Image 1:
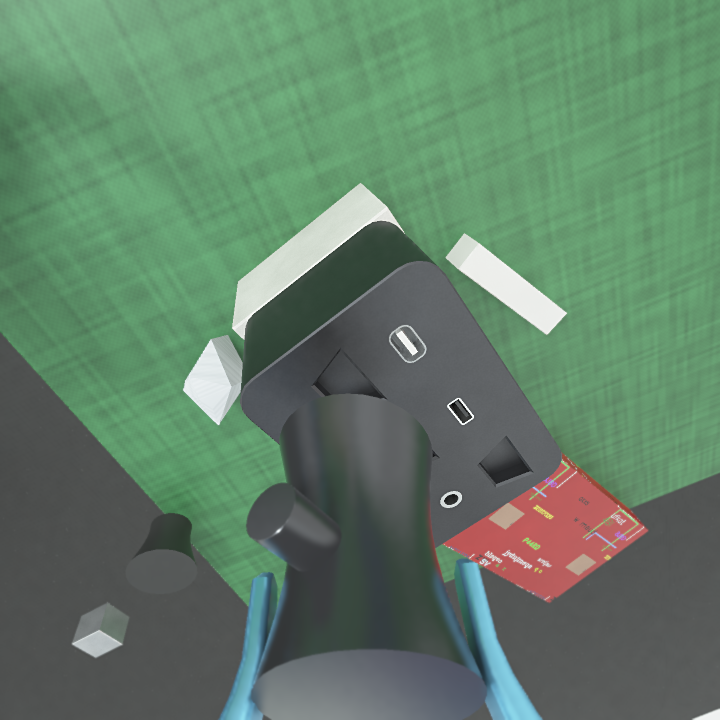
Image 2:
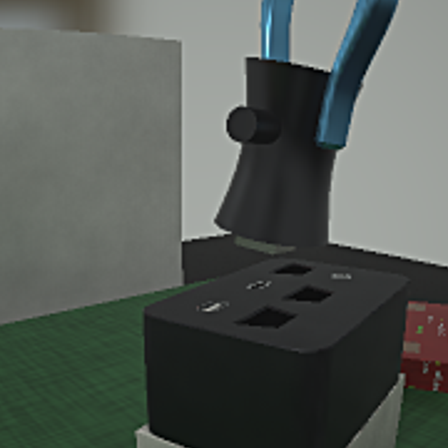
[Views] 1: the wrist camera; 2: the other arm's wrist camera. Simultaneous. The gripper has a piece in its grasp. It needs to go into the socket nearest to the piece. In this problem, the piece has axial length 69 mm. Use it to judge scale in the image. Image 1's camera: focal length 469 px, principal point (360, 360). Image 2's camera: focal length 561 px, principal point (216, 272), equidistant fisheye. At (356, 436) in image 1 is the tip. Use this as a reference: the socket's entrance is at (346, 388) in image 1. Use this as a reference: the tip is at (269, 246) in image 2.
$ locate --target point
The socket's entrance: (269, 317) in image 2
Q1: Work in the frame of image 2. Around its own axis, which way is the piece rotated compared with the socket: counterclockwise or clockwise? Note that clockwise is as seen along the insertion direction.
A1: Clockwise
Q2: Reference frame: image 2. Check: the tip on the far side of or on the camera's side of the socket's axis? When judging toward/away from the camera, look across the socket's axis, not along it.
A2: Camera's side
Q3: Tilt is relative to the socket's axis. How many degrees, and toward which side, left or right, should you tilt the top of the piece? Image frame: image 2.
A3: 10.5 degrees, left
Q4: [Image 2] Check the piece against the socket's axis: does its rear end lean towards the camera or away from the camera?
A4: Towards
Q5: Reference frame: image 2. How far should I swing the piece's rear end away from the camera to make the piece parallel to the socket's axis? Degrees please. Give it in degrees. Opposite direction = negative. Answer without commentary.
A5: +3.0
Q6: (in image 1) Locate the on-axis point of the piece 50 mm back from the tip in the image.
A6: (366, 601)
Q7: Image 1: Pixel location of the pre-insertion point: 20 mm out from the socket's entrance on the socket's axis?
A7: (355, 421)
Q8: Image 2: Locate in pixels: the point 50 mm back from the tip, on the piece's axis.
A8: (295, 119)
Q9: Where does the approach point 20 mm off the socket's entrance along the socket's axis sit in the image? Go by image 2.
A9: (270, 269)
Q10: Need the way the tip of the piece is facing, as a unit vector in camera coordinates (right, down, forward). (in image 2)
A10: [-0.18, 0.93, 0.31]
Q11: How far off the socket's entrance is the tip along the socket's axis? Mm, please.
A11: 30 mm
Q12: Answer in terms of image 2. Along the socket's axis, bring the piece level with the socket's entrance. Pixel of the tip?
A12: (267, 318)
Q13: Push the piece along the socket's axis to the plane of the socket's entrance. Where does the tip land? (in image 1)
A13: (342, 385)
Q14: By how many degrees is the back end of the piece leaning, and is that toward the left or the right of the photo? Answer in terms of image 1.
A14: 8.8°, toward the left.
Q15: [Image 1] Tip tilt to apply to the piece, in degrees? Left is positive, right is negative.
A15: +8.8°
